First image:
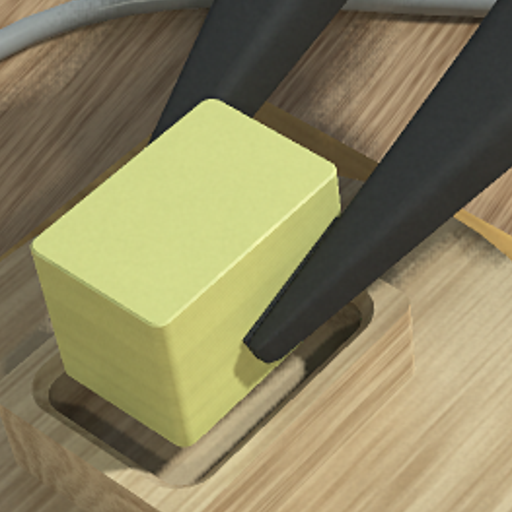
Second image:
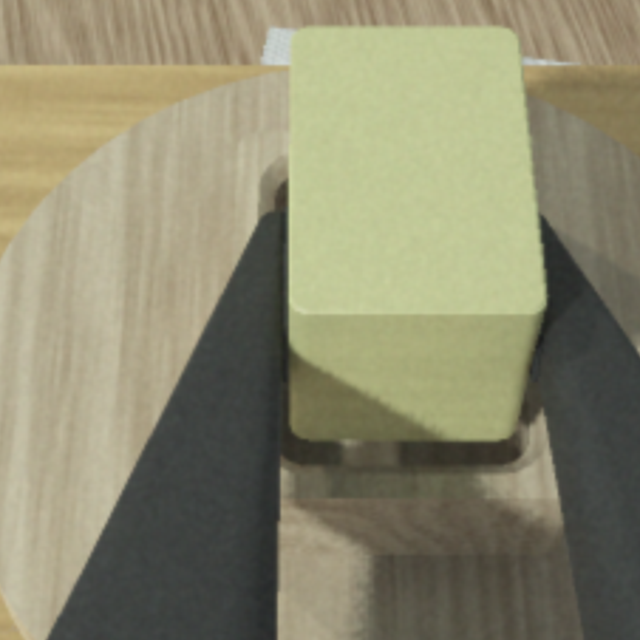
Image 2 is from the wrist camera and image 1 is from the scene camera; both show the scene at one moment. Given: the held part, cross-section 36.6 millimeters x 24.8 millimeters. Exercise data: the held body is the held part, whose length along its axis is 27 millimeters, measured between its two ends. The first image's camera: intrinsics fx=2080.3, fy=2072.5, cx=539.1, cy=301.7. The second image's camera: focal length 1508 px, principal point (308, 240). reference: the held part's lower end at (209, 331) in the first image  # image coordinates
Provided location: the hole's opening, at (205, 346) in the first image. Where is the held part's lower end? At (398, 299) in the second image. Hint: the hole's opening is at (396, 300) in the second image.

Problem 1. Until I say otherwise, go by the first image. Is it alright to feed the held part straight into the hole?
Yes. It's lined up and straight, so guide it straight in.
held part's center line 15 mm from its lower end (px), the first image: (196, 263)
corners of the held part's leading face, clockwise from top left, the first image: (59, 370), (231, 220), (356, 293), (186, 453)
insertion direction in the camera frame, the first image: [0.00, 0.65, 0.76]
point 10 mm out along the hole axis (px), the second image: (401, 253)
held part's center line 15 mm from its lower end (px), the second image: (405, 225)
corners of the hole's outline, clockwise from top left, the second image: (275, 161), (507, 161), (535, 458), (270, 458)
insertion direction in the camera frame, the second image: [0.00, 0.57, 0.82]
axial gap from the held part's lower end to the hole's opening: 2.3 mm
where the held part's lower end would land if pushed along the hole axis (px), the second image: (397, 309)
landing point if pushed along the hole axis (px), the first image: (211, 341)
